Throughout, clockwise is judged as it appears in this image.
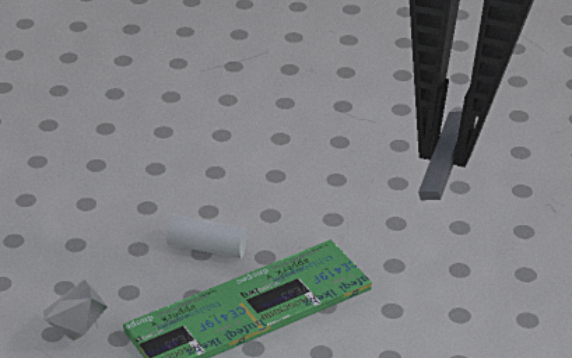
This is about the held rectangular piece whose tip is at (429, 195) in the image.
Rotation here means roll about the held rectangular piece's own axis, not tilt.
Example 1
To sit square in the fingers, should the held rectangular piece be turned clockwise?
yes
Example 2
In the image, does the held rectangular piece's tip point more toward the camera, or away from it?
toward
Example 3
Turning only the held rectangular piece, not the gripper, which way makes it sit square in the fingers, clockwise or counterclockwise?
clockwise
